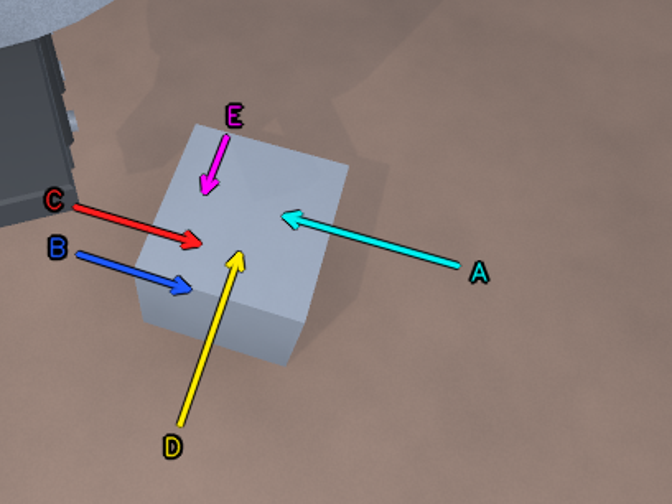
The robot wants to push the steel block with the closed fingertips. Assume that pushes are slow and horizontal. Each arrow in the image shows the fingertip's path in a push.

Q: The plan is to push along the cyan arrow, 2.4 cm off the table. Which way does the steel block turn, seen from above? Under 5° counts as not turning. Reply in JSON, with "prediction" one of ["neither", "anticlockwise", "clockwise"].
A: {"prediction": "anticlockwise"}
